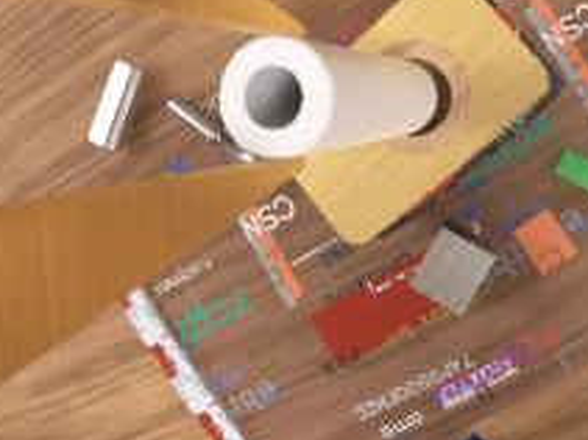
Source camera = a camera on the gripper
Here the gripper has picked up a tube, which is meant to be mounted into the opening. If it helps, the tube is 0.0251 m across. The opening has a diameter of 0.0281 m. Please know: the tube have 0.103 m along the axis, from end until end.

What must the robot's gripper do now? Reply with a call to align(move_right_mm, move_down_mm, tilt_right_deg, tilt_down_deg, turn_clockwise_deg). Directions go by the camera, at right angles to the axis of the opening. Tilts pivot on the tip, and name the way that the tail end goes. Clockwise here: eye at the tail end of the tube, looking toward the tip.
align(0.0, 0.1, 0, 0, 0)
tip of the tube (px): (400, 97)
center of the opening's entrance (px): (413, 97)
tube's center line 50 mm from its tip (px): (354, 97)
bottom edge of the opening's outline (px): (413, 136)
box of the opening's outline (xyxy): [376, 59, 451, 136]
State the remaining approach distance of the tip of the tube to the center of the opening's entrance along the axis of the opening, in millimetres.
Unclear from nearly end-on: about 10 to 37 mm. A side view would settle it.
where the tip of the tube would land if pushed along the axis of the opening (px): (413, 97)
